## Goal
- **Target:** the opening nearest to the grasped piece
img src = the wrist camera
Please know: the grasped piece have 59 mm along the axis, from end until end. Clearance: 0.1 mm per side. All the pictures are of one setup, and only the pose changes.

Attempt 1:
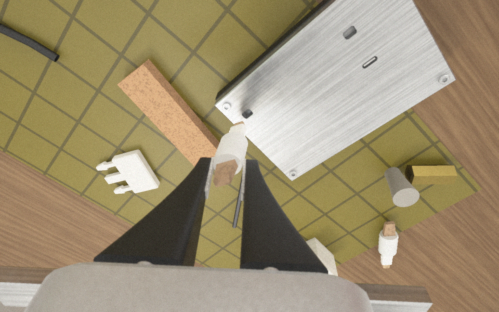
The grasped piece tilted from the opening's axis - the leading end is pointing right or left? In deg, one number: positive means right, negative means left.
3
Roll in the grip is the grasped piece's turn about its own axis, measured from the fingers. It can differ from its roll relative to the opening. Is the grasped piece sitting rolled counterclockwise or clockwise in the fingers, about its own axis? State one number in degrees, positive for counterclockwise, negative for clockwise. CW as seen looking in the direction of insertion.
24

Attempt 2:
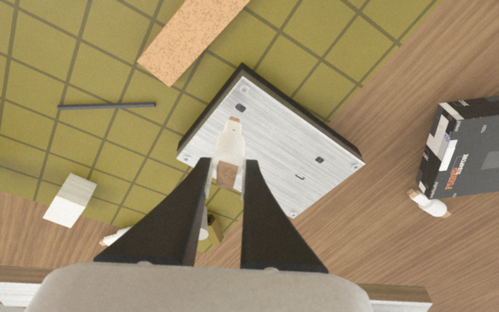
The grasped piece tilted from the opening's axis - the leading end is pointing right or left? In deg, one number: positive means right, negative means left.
4
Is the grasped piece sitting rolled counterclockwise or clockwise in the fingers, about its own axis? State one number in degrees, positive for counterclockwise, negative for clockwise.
-18

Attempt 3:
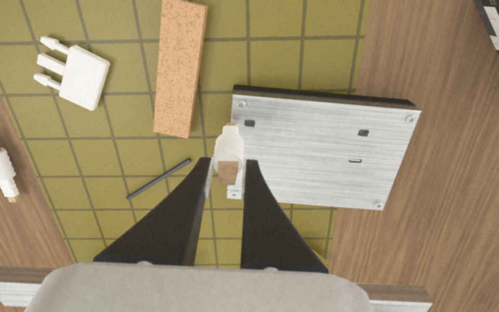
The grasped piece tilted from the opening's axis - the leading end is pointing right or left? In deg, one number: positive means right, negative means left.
-2
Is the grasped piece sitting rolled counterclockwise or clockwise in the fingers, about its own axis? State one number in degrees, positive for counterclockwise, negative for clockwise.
0

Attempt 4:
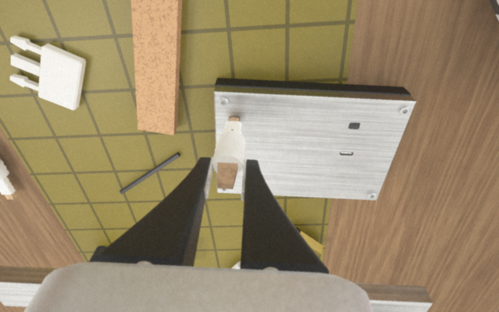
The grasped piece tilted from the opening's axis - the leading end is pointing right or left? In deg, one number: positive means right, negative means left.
0
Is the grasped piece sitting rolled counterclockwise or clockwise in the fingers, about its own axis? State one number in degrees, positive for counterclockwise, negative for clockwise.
0

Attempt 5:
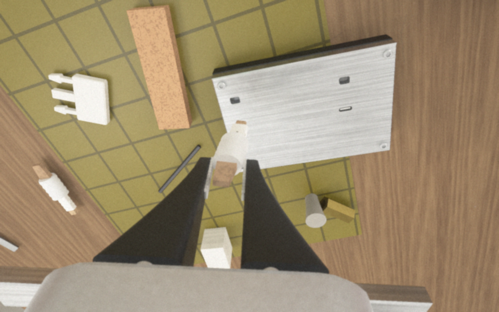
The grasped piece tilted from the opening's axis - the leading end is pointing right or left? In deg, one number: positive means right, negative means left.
6
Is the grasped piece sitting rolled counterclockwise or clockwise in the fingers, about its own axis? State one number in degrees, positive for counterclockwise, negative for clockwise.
0

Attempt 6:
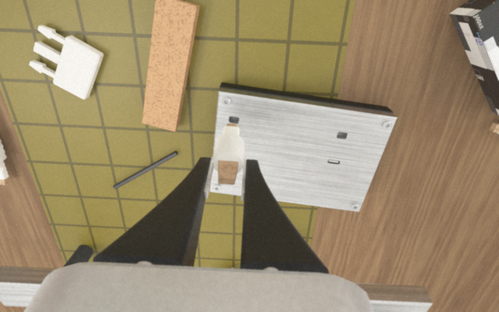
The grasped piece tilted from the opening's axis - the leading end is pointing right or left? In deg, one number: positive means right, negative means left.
-3
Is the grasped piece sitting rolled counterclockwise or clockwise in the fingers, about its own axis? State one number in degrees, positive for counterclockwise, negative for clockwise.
-2

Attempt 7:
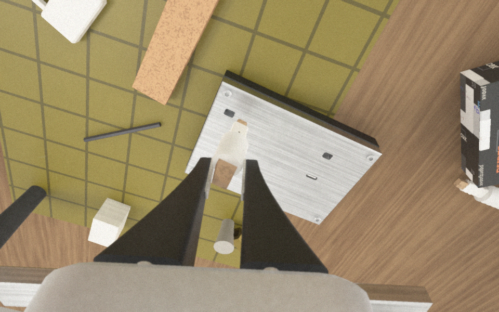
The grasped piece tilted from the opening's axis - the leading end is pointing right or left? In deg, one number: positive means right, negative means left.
4
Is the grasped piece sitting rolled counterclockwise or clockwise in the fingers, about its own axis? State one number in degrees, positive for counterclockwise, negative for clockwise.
-23

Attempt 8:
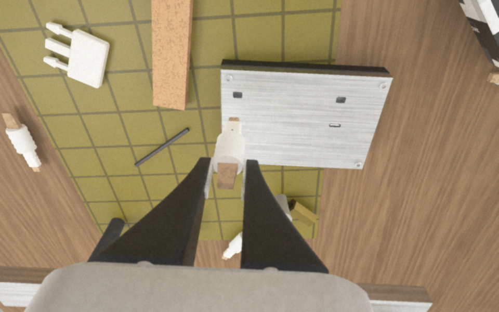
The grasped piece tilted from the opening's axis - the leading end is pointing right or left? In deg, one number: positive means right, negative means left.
0
